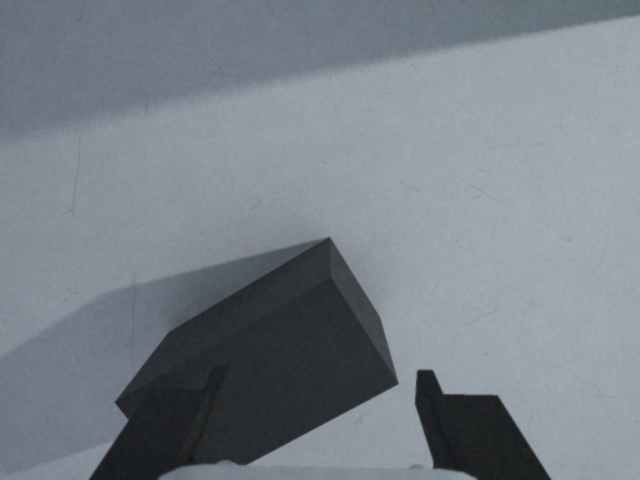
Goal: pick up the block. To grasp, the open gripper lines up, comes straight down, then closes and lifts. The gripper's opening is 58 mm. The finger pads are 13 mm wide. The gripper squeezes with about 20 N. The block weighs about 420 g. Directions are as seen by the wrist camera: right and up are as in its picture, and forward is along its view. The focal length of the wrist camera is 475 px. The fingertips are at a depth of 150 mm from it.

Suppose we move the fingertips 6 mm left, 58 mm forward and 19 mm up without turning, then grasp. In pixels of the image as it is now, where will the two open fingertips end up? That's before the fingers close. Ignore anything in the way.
(242, 299) and (374, 301)

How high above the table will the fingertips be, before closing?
63 mm

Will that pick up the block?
No
